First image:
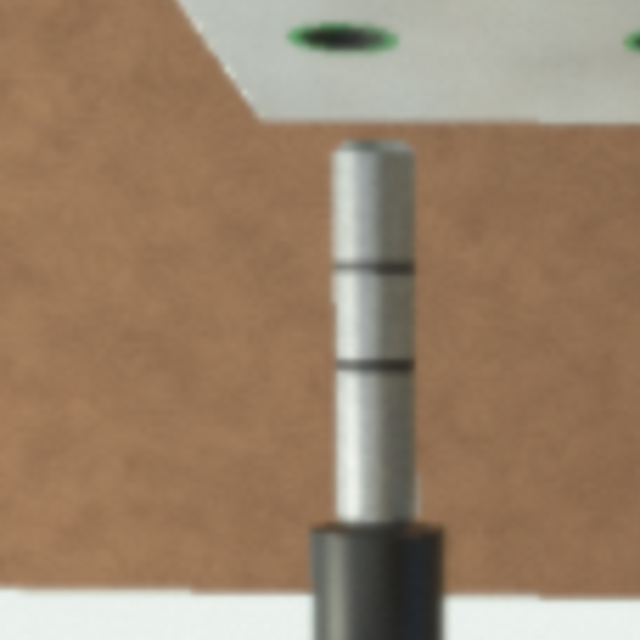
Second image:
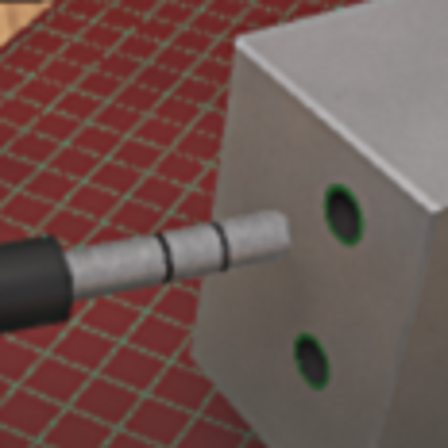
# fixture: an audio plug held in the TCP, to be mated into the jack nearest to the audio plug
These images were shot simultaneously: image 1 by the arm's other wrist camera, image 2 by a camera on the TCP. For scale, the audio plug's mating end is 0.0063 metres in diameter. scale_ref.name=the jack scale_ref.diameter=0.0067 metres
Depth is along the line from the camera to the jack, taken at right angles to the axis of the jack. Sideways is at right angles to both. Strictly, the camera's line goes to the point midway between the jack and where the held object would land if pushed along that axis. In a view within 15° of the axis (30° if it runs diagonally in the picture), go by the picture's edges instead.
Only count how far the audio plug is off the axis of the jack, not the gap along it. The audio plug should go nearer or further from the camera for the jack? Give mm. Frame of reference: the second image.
Nearer, 3.4 mm.

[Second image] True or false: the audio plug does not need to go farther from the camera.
True

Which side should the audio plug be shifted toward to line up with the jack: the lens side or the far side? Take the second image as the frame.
the lens side

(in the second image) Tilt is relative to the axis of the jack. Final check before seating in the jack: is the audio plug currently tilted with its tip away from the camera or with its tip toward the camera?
It is tilted with its tip 6° toward the camera.

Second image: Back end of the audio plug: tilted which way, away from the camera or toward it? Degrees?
Away from the camera, 6°

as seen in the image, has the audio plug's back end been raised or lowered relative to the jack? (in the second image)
it's been raised.
